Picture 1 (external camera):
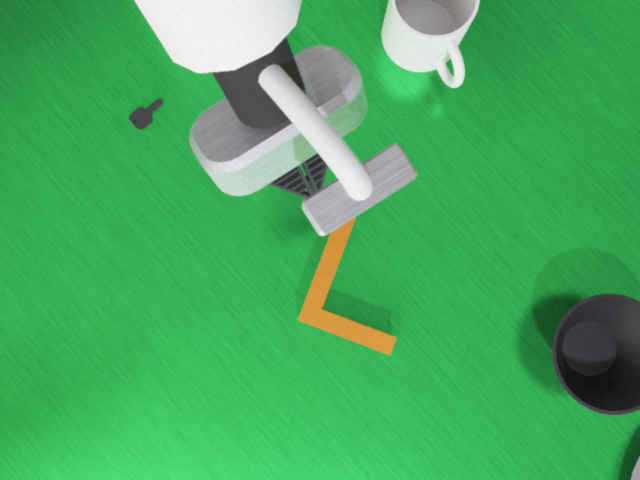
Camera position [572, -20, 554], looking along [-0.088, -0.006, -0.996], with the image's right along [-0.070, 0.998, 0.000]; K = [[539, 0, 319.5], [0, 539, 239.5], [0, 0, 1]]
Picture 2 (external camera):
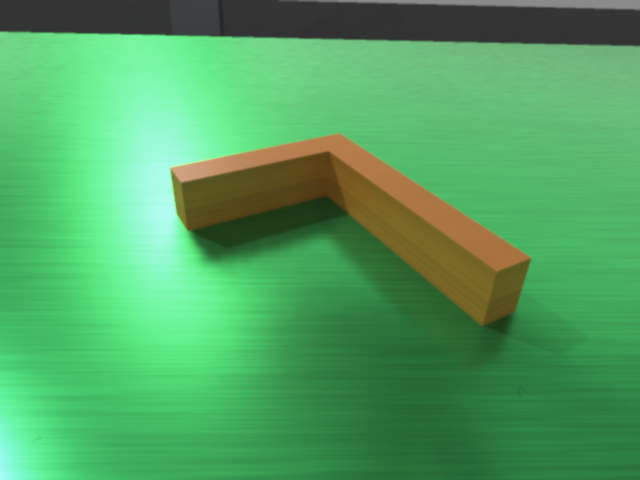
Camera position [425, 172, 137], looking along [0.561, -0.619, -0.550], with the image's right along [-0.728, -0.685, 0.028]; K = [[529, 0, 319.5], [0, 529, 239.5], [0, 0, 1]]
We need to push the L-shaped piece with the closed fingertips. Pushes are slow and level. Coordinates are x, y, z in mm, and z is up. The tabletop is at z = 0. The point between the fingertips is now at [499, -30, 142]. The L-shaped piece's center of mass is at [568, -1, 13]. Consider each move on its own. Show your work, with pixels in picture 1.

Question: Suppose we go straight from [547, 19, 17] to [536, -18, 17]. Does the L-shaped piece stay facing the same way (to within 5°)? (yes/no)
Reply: Center of mass: [339, 285]
Path: [360, 265] to [323, 251]
Looking along the push, its line passes 26 mm right of the center of mass.
Pushing on the right turns it counterclockwise.
Answer: no

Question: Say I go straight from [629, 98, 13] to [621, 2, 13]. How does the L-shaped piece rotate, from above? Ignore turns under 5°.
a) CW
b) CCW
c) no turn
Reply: Center of mass: [339, 285]
Path: [435, 353] to [338, 339]
Looking along the push, its line passes 53 mm left of the center of mass.
Pushing on the left turns it clockwise.
Answer: a
